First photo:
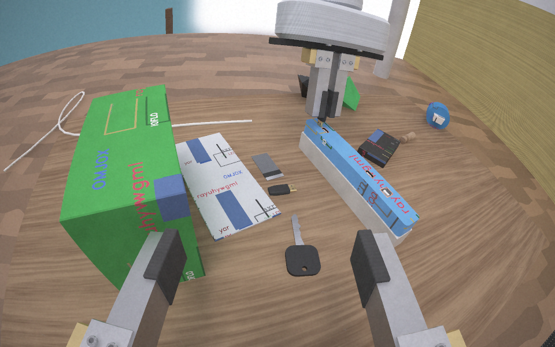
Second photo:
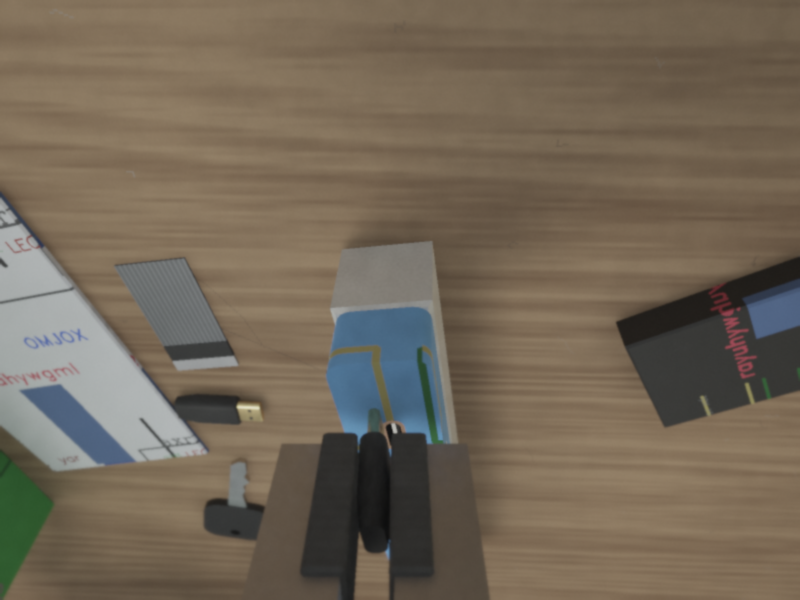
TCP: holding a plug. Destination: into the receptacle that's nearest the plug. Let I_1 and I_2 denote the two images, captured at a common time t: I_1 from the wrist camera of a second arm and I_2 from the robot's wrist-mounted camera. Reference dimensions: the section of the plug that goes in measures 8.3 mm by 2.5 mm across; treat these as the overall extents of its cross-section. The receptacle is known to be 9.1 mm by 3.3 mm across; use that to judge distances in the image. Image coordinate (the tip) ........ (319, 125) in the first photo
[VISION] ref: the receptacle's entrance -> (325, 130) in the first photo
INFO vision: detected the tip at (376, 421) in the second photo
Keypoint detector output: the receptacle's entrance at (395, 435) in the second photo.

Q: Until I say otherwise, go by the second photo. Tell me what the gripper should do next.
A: Tilt the plug's rear end 3° left and 5° away from the camera, pivoting on its tip. Shift the plug 4 mm right and 6 mm away from the camera. Then push it straight in.

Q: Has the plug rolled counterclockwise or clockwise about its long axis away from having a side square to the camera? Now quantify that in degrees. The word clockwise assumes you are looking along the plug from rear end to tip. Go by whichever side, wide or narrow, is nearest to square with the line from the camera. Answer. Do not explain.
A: 9° counterclockwise

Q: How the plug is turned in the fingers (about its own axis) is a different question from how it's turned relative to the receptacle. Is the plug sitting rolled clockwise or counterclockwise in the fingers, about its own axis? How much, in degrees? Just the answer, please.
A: 7° counterclockwise
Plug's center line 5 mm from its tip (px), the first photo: (320, 121)
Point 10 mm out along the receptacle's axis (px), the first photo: (327, 121)
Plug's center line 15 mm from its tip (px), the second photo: (375, 484)
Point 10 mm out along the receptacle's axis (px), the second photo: (392, 478)
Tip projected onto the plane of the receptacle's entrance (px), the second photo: (376, 416)
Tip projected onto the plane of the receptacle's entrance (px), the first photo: (319, 126)
